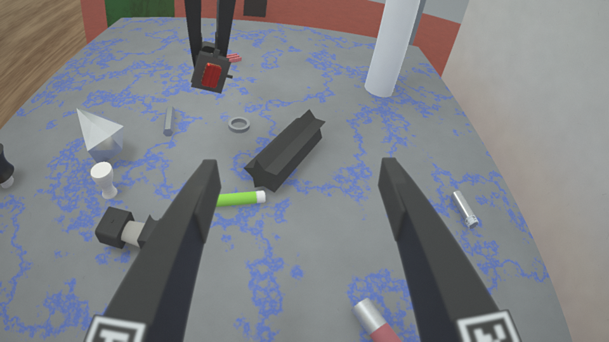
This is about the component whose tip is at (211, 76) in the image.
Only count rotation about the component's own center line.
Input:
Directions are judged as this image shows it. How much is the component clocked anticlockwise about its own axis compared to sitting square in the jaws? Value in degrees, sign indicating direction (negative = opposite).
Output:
-18
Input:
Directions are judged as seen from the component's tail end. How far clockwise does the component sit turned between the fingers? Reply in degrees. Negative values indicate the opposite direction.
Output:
-18
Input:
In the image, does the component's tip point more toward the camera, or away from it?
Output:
Toward
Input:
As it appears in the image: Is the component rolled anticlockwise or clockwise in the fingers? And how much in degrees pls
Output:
Clockwise, 18°
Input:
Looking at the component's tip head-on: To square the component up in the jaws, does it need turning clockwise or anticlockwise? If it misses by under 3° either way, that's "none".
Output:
Anticlockwise
